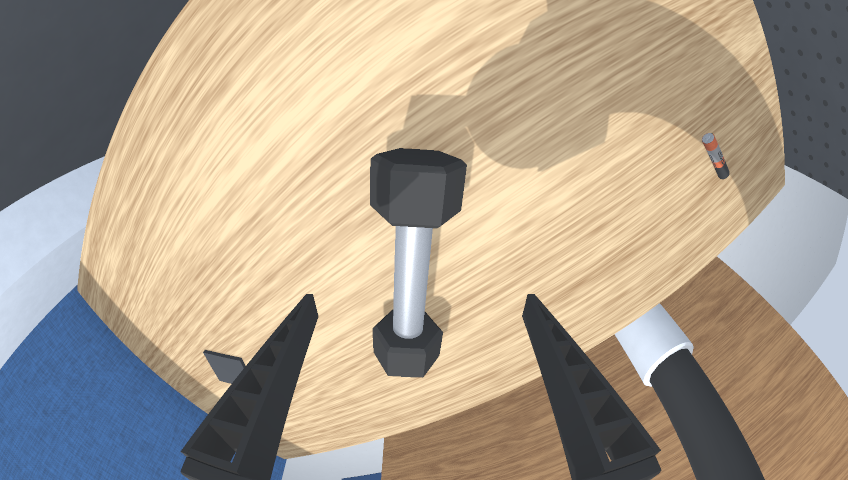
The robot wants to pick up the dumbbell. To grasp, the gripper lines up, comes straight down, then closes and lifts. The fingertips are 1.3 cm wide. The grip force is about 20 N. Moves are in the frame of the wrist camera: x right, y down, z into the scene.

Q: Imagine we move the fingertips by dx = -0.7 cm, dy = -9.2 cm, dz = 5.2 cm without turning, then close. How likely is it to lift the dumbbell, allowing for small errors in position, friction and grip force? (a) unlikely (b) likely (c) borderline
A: a
